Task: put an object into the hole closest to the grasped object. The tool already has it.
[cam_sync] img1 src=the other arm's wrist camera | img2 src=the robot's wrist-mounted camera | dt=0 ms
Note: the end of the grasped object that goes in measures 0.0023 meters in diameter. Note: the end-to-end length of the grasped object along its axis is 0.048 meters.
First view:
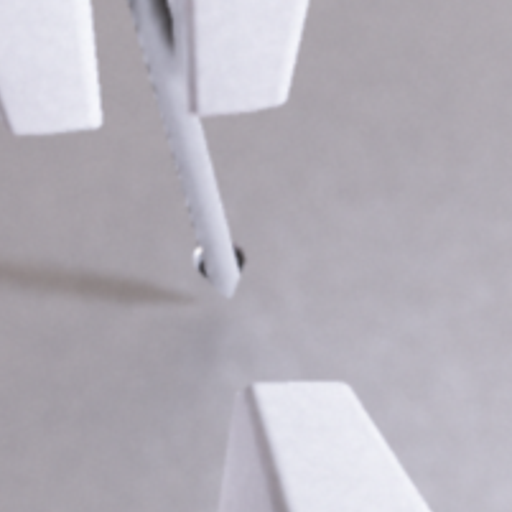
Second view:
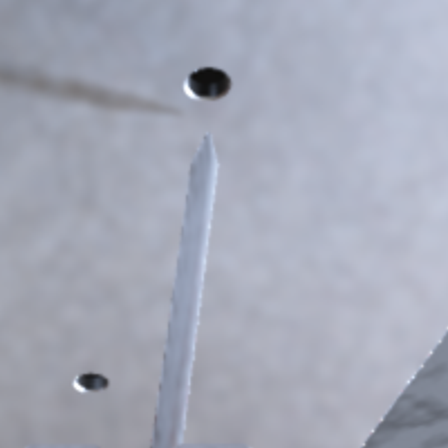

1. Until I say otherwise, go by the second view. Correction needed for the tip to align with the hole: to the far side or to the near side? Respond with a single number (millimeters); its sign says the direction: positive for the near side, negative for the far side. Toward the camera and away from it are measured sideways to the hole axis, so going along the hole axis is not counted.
4
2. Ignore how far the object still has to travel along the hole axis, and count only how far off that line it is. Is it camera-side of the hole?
No.
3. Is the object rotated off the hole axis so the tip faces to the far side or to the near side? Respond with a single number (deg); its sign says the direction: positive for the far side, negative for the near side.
-2
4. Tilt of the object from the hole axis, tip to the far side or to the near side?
near side
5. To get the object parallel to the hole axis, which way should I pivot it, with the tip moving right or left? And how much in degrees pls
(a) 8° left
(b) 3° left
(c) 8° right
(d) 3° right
a
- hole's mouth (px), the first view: x=219, y=260
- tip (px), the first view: x=229, y=296
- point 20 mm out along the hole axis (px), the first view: x=220, y=110
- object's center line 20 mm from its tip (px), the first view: x=192, y=162
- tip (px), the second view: x=208, y=133
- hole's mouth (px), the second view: x=208, y=84
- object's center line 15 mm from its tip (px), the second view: x=189, y=275
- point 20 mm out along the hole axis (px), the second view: x=216, y=274
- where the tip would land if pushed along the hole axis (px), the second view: x=208, y=119
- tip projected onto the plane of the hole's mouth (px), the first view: x=229, y=306
